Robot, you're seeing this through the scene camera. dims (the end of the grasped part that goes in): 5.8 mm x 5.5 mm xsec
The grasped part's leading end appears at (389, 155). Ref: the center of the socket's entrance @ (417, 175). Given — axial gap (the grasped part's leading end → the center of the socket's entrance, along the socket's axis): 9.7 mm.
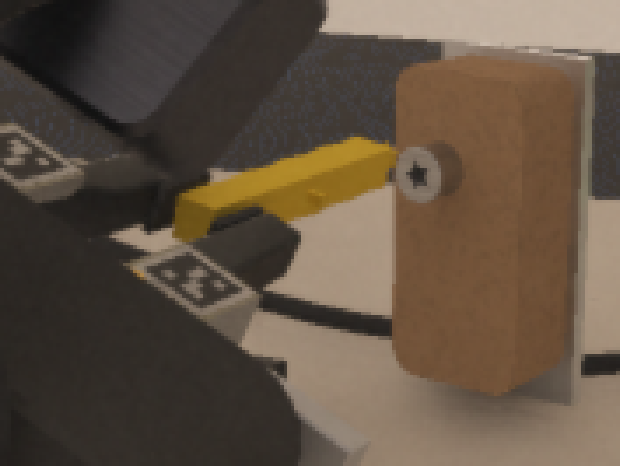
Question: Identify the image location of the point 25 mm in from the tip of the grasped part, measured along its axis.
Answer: (329, 176)
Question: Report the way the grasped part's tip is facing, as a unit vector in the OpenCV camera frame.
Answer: [0.34, -0.22, 0.92]
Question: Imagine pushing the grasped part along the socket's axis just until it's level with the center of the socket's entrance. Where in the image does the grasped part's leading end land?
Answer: (415, 148)
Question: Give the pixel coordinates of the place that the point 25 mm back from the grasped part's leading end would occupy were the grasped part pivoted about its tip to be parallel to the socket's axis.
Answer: (316, 174)
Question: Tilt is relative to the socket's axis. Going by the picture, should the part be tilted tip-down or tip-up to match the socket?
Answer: tip-down
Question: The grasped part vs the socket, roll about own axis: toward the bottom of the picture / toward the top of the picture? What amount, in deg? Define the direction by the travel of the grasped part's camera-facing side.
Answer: Can't tell exactly from this view: probably between 10° up and 31° down. I'd look again from closer, or from another side.
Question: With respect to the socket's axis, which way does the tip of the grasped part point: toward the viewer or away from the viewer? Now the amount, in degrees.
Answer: 7° away
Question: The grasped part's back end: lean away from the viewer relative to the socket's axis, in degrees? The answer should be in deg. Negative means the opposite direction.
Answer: -7
